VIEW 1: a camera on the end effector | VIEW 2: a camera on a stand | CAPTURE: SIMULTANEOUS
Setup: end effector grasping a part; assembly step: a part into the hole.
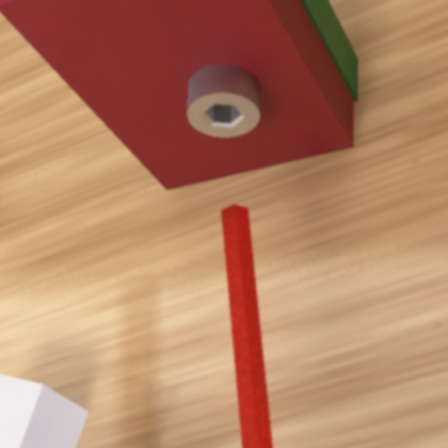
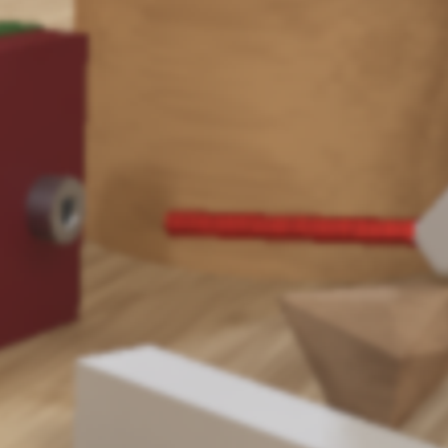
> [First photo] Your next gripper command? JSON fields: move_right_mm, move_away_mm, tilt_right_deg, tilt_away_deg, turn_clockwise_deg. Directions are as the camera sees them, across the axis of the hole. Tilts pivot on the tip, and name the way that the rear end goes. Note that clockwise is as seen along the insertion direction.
{"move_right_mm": -2.0, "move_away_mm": 1.1, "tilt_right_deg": -6, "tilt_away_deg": 9, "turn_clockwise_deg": -23}
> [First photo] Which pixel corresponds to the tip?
(234, 212)
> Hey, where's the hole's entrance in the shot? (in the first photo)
(223, 115)
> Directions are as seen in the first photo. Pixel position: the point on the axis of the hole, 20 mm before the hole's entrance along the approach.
(217, 252)
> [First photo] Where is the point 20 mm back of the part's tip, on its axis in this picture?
(247, 347)
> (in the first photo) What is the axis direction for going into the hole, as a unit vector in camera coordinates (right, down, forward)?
[0.04, -0.96, 0.27]
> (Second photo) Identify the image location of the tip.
(167, 223)
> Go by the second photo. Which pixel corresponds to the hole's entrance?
(69, 211)
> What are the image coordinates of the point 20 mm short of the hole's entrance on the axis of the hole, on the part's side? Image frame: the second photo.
(192, 232)
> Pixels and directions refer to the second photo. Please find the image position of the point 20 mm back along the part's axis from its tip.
(307, 228)
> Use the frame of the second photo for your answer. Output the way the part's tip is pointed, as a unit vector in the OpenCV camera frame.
[-0.86, 0.01, 0.52]
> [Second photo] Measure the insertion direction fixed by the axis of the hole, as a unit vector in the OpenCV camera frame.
[-0.76, -0.10, 0.64]
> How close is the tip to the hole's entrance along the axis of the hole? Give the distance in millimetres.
14.9 mm
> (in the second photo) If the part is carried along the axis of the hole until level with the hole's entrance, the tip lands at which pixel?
(77, 207)
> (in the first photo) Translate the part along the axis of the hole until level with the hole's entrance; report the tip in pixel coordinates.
(238, 111)
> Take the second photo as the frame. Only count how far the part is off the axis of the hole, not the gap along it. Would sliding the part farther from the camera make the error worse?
Yes
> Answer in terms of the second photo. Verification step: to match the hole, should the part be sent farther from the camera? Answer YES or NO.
NO
